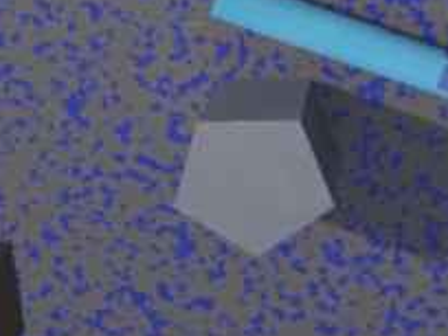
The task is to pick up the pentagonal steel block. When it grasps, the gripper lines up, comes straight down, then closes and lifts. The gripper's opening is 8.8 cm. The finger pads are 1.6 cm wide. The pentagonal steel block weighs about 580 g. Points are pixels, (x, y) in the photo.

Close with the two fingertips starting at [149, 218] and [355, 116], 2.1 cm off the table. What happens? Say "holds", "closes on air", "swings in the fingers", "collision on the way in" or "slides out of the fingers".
holds
